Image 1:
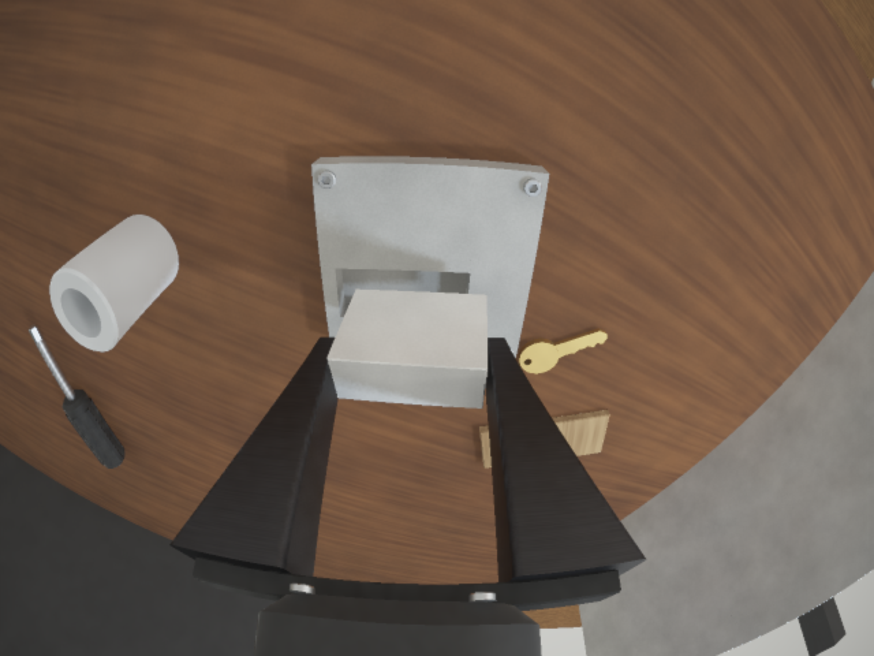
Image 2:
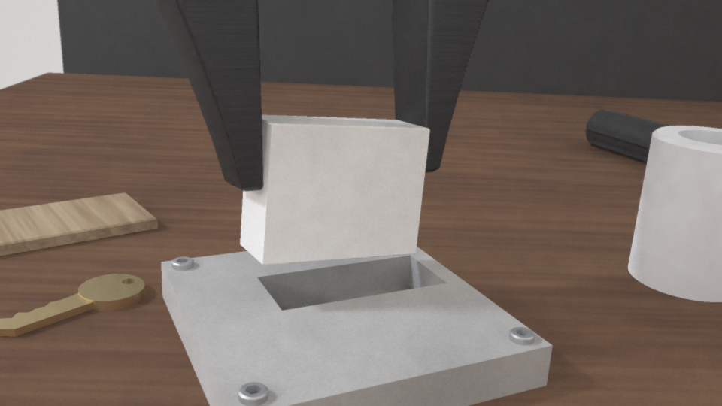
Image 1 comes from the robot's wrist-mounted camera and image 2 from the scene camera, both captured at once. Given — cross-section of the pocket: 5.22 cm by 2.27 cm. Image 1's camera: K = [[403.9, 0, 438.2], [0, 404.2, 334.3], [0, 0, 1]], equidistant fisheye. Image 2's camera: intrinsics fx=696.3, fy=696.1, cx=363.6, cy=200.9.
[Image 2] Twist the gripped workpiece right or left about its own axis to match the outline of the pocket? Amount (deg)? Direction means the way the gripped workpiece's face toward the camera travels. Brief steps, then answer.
Across its leading end, its midline runs from (252, 255) to (398, 245)
Matched to the pocket, that would run from (251, 254) to (400, 246)
So it's rolled about 3° right
=> 3° left

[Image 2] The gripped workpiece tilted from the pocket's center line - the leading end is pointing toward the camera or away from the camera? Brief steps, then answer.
Leading end at (329, 250)
30 mm back along its center line: (338, 147)
If it were straight, that would be at (333, 149)
The difference has a component of 2.5 px away from the camera
At about 0.88 px/mm, that's 2.5 / 0.88 = 2.8 mm
Its tail end leans asin(2.8 / 30) = 5° that way, so its leading end points toward the camera
=> Toward

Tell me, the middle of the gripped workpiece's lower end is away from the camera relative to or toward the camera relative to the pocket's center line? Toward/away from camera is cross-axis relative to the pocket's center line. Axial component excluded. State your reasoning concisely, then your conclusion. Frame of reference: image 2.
Image 2: leading end at (329, 250), pocket at (352, 280)
Image 1: leading end at (421, 311), pocket at (402, 295)
Let g be the gap along the axis, d the offset away from image 2's camera, and s the offset to the right in image 2
s ≈ -7.2 mm
In image 2 it looks 8.3 mm out along the axis: 0.91 g + 0.42 d + 0.01 s = 8.3
In image 1 it looks 4.7 mm out along the axis: 0.52 g + 0.81 d - 0.25 s = 4.7
Solving: g = 10.7 mm, d = -3.3 mm
=> Toward

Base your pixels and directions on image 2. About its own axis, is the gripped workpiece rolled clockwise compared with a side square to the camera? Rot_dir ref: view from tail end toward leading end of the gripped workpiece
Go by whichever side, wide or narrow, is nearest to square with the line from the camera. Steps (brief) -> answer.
Across its leading end, its midline runs from (252, 255) to (398, 245)
Square to the camera, that would run from (248, 243) to (409, 257)
So it's rolled about 27° counterclockwise
=> No

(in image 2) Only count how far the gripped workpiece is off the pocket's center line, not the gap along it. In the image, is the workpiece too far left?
Yes
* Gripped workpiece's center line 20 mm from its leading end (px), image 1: (413, 347)
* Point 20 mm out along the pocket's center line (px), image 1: (397, 324)
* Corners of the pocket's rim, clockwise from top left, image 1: (335, 268), (470, 273), (465, 321), (340, 317)
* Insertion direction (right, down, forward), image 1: [0.00, -0.60, 0.80]
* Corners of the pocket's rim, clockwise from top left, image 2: (257, 277), (410, 255), (447, 283), (282, 310)
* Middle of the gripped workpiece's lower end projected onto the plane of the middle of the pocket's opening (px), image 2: (328, 284)
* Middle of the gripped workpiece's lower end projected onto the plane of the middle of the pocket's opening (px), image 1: (422, 296)

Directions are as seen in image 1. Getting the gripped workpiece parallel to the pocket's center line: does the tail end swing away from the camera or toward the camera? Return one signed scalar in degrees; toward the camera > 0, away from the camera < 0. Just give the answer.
4

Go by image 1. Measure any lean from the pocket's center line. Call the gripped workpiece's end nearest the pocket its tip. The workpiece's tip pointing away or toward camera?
toward

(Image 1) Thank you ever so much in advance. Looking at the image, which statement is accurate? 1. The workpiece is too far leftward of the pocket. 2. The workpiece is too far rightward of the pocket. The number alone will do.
2

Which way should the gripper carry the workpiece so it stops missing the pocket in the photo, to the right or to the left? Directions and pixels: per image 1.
It should carry it to the left.
